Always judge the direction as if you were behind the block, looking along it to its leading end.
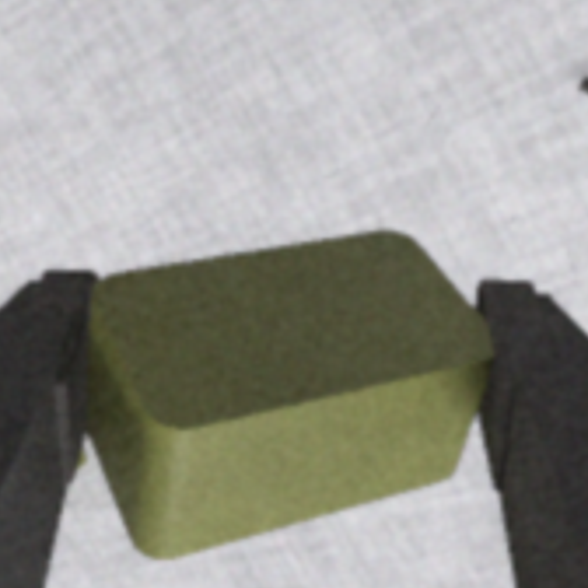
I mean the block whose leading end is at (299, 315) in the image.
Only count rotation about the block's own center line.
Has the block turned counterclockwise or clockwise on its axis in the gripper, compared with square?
Clockwise
